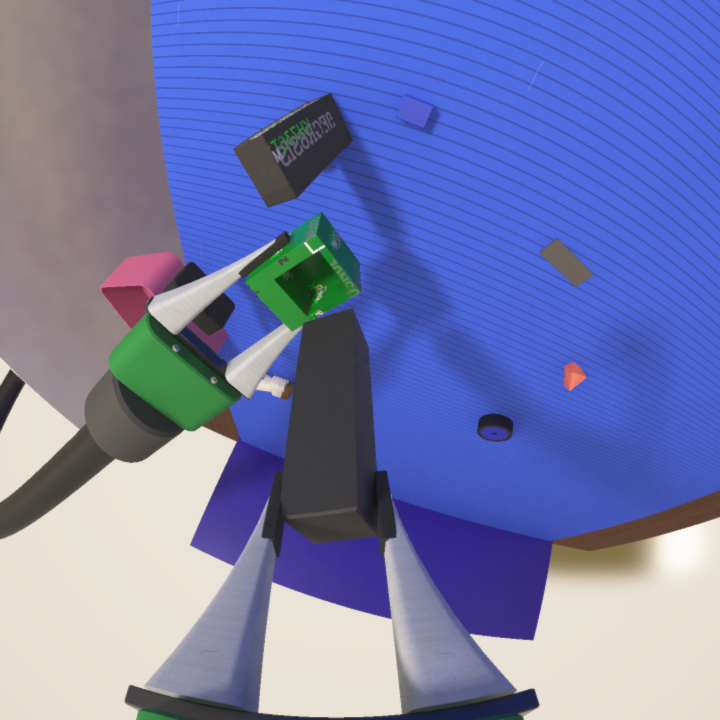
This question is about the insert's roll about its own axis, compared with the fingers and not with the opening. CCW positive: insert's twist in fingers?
+20°

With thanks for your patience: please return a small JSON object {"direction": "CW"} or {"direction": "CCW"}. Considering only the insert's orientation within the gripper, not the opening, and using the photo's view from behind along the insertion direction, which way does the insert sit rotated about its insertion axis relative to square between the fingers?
{"direction": "CCW"}

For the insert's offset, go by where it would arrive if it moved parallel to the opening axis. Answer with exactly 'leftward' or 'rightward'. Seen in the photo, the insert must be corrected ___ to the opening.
leftward

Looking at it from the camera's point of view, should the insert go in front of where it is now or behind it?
front

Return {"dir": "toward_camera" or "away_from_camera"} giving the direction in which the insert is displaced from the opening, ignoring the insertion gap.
{"dir": "away_from_camera"}

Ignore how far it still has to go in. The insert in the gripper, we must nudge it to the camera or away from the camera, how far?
To the camera, 27.0 mm.

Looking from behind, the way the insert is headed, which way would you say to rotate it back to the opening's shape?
Counterclockwise.

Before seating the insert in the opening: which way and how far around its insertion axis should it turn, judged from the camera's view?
counterclockwise 14°

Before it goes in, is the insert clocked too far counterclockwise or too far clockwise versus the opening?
clockwise
